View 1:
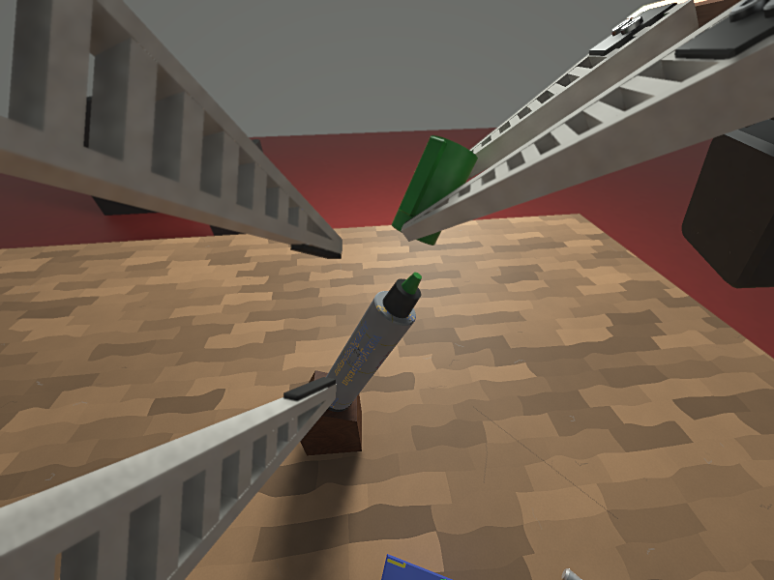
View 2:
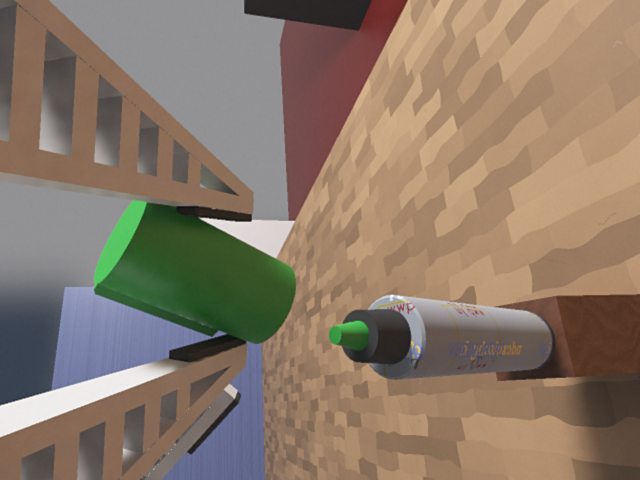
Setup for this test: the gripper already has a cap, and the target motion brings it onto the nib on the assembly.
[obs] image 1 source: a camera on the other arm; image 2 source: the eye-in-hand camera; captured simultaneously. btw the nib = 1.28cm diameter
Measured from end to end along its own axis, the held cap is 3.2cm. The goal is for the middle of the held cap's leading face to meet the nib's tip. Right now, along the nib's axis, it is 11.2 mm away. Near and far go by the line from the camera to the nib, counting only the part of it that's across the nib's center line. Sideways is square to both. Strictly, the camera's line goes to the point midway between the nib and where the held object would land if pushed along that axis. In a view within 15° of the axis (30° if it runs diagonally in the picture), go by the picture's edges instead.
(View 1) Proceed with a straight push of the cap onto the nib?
Not yet. Swing the cap's tail end 7 degrees to the right and 16 degrees nearer to the camera, pivoting on its leading end. Move the cap 10 mm to the right and 4 mm nearer to the camera. Then slide it straight on.
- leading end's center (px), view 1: (412, 235)
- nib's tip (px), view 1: (417, 275)
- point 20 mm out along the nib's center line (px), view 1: (446, 233)
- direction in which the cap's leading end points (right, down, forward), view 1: [-0.41, 0.86, 0.30]
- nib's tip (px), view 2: (334, 335)
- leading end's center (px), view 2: (269, 302)
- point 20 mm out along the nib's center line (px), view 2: (254, 333)
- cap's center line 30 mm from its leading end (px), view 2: (134, 241)
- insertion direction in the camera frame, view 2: [0.74, 0.16, 0.65]
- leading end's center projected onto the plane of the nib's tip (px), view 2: (310, 306)
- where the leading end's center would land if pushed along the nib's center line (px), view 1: (398, 258)
